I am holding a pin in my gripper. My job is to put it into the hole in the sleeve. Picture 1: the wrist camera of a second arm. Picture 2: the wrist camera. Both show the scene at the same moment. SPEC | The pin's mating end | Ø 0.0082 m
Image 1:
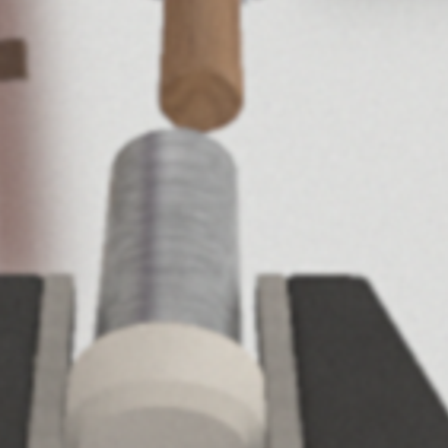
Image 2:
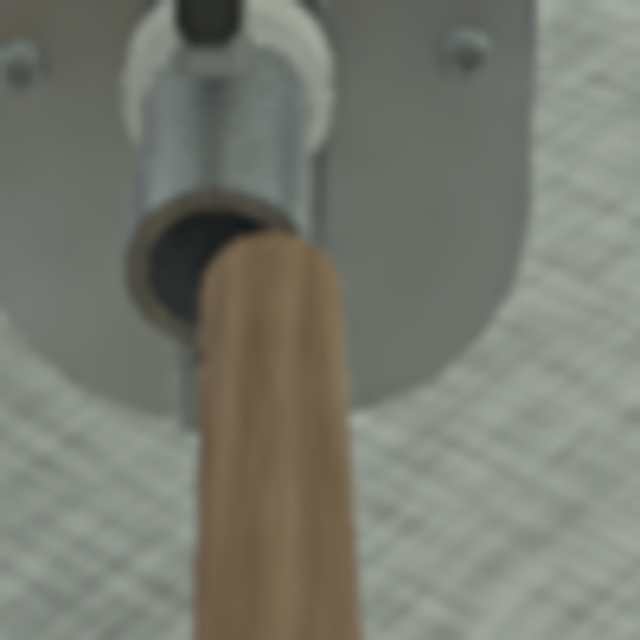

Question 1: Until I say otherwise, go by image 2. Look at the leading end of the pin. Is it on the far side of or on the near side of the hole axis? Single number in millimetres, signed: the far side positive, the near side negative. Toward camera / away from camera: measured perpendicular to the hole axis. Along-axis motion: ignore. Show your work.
Image 2: tip at (272, 290), hole at (217, 270)
Image 1: tip at (200, 102), hole at (174, 178)
Let g be the gap along the axis, d the offset away from image 2's camera, and s the offset to the right in image 2
s ≈ 3.3 mm
In image 2 it looks 1.0 mm out along the axis: 0.5 g + 0.87 d - 0.02 s = 1.0
In image 1 it looks 7.0 mm out along the axis: 0.66 g - 0.07 d + 0.75 s = 7.0
Solving: g = 6.6 mm, d = -2.6 mm
So: -2.6
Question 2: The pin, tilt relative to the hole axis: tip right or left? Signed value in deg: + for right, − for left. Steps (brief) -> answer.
Tip at (272, 290)
20 mm back along its center line: (275, 486)
If it were straight, that would be at (269, 486)
The difference has a component of 5.9 px right
At about 19.42 px/mm, that's 5.9 / 19.42 = 0.3 mm
Its tail end leans asin(0.3 / 20) = 1° that way, so its tip points left
So: -1
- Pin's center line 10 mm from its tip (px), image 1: (201, 40)
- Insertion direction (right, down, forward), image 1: [-0.03, 0.60, -0.80]
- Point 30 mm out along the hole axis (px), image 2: (201, 563)
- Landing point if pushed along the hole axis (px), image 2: (273, 235)
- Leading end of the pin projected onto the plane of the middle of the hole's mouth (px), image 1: (200, 148)
